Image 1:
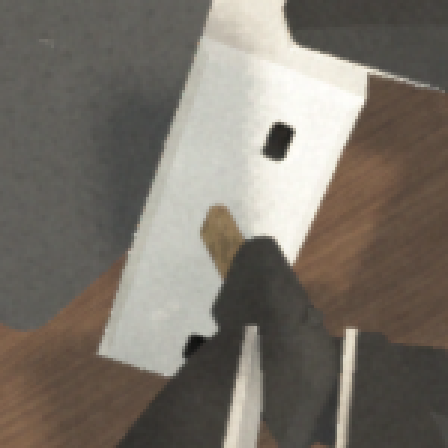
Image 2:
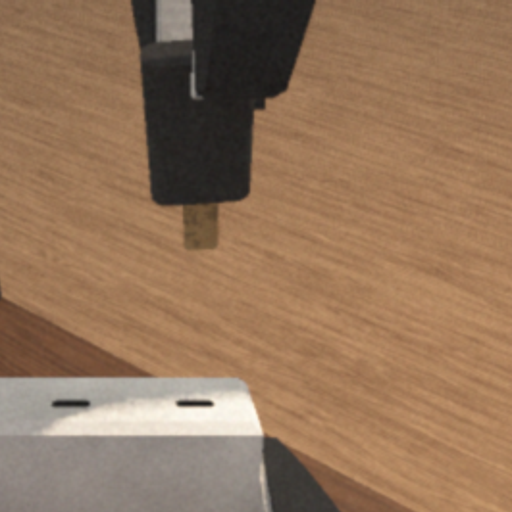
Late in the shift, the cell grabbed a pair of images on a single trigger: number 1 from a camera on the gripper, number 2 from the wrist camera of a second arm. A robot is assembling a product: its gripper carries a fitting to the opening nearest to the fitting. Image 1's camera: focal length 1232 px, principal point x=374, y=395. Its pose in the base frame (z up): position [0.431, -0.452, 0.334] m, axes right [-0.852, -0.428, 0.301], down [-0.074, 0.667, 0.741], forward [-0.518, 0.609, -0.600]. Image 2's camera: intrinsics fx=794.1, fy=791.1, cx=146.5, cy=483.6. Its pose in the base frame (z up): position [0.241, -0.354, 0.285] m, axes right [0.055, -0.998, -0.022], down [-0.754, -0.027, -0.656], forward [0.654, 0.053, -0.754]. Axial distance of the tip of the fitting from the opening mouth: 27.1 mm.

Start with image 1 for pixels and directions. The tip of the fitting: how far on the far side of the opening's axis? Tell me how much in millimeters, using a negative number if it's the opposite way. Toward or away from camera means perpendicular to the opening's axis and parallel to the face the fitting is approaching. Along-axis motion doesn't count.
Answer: -2

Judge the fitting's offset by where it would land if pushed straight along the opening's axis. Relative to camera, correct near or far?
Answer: Far

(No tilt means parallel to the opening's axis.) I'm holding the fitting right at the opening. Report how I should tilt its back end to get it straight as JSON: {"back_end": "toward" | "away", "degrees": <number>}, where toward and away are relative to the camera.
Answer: {"back_end": "toward", "degrees": 9}

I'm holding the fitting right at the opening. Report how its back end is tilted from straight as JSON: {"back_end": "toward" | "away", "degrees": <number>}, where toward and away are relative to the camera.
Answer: {"back_end": "away", "degrees": 9}

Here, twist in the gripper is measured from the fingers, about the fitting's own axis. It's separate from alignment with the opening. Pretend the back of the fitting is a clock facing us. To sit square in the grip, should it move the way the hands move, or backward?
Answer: It should move backward, 26°.

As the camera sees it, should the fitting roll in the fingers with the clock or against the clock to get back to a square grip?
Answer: against the clock

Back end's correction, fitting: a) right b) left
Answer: b
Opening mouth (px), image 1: x=278, y=142
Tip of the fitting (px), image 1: x=212, y=220
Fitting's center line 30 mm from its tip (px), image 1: x=300, y=387
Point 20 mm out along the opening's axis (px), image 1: x=264, y=213
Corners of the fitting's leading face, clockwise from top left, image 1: x=210, y=204, x=228, y=204, x=215, y=235, x=197, y=236
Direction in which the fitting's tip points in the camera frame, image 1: [-0.43, -0.77, 0.47]
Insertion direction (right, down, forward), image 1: [0.04, -0.66, 0.75]
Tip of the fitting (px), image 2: x=201, y=244
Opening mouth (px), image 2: x=194, y=403
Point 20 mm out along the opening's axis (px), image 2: x=198, y=294
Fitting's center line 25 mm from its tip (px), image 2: x=199, y=113
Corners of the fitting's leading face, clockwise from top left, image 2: x=183, y=239, x=217, y=237, x=218, y=248, x=184, y=251
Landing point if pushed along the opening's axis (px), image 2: x=196, y=390
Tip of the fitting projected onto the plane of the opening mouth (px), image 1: x=236, y=122

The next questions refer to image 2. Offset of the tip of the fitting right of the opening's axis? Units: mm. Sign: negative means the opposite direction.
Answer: 0

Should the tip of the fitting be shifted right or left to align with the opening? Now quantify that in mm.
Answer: 0 mm

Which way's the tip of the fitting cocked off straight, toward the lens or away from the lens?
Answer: Away
